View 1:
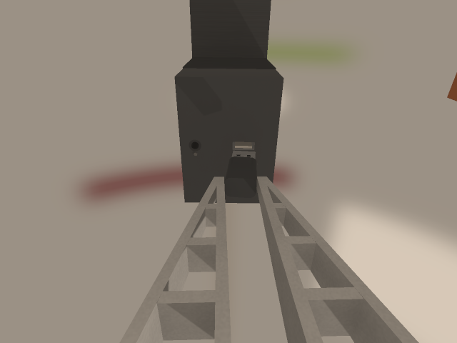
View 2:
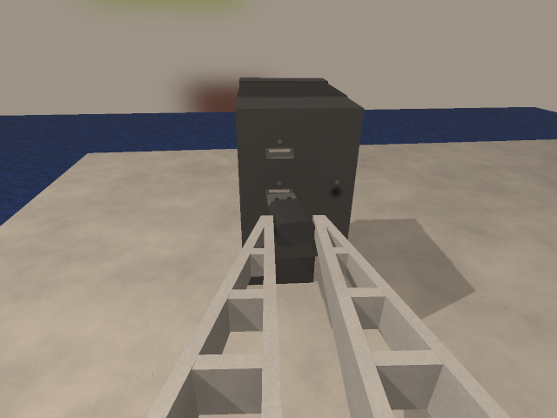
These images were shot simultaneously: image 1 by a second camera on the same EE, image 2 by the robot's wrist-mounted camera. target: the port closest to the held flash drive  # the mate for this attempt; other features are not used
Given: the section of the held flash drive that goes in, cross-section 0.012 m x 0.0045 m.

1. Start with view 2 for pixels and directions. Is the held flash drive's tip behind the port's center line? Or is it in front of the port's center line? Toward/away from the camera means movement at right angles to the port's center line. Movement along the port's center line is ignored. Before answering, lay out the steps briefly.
View 2: tip at (280,198), port at (279,193)
View 1: tip at (244,154), port at (243,146)
Let g be the gap along the axis, d the offset away from view 2's camera, and s the offset to the right in view 2
s ≈ 0.3 mm
In view 2 it looks 2.1 mm out along the axis: 0.42 g + 0.91 d = 2.1
In view 1 it looks 4.6 mm out along the axis: 0.4 g - 0.92 d + 0.03 s = 4.6
Solving: g = 8.1 mm, d = -1.5 mm
Answer: In front

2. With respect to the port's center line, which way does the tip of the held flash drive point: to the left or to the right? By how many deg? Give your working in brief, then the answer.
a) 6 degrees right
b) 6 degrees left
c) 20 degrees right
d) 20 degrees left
Tip at (280,198)
30 mm back along its center line: (294,231)
If it were straight, that would be at (286,233)
The difference has a component of 8.0 px to the right
At about 2.73 px/mm, that's 8.0 / 2.73 = 2.9 mm
Its tail end leans asin(2.9 / 30) = 6° that way, so its tip points to the left
Answer: b

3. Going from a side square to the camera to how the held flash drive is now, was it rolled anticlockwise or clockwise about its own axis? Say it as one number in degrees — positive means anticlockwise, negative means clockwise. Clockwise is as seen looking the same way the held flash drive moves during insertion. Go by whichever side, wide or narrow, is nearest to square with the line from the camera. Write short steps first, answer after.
Across its tip, its midline runs from (267,198) to (293,197)
Square to the camera, that would run from (268,203) to (293,192)
So it's rolled about 21° clockwise
Answer: -21

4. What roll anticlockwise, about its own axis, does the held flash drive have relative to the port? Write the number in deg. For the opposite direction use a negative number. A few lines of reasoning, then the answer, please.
Across its tip, its midline runs from (267,198) to (293,197)
Matched to the port, that would run from (267,198) to (293,197)
So it's rolled about 0°
Answer: 0
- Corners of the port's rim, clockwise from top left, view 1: (232,141), (254,142), (254,150), (232,149)
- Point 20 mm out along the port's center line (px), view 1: (245,162)
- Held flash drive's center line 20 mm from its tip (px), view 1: (241,173)
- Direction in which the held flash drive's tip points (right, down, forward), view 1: [0.10, -0.50, 0.86]
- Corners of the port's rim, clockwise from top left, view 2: (266,189), (292,188), (292,198), (266,198)
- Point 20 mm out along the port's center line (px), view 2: (282,213)
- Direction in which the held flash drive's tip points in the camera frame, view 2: [-0.16, -0.43, 0.89]
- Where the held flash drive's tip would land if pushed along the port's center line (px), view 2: (279,190)
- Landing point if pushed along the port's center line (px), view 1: (243,148)

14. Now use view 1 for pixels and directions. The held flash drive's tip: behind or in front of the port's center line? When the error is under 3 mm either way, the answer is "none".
none
